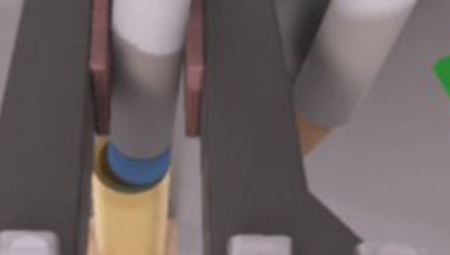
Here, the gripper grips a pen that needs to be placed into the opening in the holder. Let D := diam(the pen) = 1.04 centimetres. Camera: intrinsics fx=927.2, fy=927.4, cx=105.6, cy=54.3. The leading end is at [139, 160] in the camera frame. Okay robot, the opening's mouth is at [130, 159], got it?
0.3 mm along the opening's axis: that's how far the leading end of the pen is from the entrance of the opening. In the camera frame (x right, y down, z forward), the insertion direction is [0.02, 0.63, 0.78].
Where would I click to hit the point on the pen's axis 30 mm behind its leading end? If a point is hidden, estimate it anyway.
[148, 48]
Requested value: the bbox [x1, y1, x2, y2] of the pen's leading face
[114, 139, 163, 181]
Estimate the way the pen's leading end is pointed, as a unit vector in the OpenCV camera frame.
[-0.02, 0.63, 0.78]
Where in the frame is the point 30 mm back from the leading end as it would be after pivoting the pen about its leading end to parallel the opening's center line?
[140, 47]
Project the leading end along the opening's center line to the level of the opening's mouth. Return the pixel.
[139, 161]
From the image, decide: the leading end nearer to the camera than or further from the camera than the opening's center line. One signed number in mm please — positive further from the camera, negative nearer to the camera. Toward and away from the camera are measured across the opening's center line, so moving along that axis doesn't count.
-0.3
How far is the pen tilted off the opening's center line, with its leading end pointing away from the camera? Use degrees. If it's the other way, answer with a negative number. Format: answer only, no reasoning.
0
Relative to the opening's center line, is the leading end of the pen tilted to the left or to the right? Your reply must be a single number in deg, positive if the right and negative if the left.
-2
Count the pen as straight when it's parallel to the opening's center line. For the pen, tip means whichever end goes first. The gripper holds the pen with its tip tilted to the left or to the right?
The tip is tilted to the left.
